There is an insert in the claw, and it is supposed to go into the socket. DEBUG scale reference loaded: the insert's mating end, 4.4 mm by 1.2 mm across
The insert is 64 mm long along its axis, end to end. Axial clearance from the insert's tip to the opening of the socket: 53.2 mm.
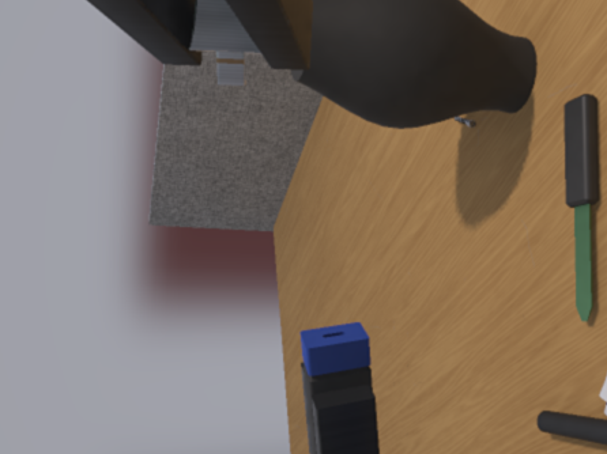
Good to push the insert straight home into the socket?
No. Tilt the insert's tail end 4° to the left, pivoting on its tip. Turn it 4° clockwise, as seen from its tail end. Shift the insert 14.1 mm to the right and 15.8 mm further from the camera. Then push it straight in.
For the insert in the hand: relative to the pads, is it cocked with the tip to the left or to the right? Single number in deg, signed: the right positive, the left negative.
0
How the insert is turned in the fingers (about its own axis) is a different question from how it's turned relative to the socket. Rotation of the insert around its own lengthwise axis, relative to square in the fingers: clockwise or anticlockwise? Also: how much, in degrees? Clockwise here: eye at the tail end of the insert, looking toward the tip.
23° anticlockwise
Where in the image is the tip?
(231, 85)
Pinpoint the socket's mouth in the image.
(334, 334)
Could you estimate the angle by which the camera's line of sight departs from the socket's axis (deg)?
68
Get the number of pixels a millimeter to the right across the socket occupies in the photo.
4.7
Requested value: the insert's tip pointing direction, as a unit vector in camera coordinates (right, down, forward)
[-0.04, 0.97, 0.25]
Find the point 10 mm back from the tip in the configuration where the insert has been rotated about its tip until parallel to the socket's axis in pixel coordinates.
(224, 21)
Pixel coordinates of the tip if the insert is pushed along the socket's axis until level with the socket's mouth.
(265, 375)
